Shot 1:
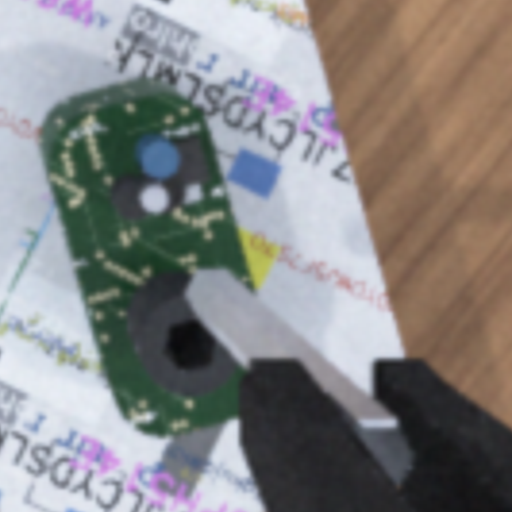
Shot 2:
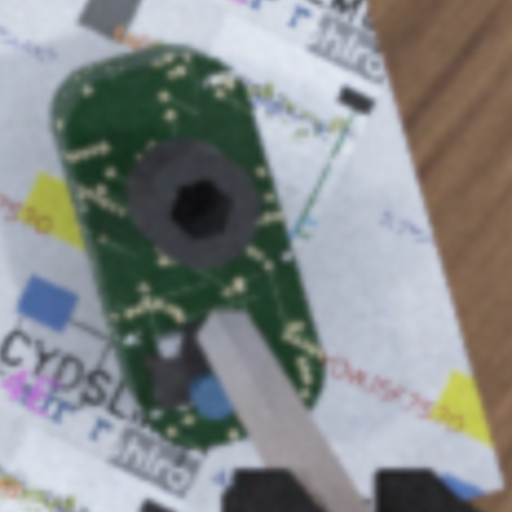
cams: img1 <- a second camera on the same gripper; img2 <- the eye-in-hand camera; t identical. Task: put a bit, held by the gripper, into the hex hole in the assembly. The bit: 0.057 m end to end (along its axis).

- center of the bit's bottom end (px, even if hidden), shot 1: (210, 292)
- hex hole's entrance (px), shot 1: (190, 346)
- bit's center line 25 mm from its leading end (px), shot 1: (270, 350)
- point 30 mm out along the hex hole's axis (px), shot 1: (244, 438)
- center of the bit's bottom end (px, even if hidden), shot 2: (227, 335)
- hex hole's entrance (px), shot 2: (201, 210)
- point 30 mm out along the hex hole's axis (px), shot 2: (270, 273)
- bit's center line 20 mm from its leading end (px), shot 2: (267, 405)
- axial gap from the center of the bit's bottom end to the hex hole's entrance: 12.5 mm
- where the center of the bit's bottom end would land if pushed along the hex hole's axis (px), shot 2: (201, 305)
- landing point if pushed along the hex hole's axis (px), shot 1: (190, 263)

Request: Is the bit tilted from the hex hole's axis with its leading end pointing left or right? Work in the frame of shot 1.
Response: left

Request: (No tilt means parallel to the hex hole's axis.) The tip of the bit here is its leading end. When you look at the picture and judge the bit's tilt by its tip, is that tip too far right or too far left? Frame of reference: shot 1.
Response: The tip is too far left.

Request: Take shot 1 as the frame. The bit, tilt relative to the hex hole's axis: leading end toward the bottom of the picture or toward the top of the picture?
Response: down

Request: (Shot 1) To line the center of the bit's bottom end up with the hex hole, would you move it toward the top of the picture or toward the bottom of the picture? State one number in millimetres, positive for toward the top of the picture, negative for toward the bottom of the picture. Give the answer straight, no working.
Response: -13.2

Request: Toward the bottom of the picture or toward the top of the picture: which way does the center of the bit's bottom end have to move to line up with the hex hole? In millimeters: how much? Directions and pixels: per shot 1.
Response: down, 13.2 mm

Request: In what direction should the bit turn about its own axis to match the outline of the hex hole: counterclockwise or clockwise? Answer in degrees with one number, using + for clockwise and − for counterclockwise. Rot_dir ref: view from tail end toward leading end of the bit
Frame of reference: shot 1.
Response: -16

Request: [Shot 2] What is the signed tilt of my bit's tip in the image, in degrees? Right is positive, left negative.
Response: 3°

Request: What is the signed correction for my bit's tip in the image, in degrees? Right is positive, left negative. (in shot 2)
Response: -3°

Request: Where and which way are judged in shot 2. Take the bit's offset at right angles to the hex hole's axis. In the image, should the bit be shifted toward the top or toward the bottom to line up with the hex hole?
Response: Toward the top

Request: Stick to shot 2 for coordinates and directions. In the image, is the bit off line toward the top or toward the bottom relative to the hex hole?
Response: Toward the bottom
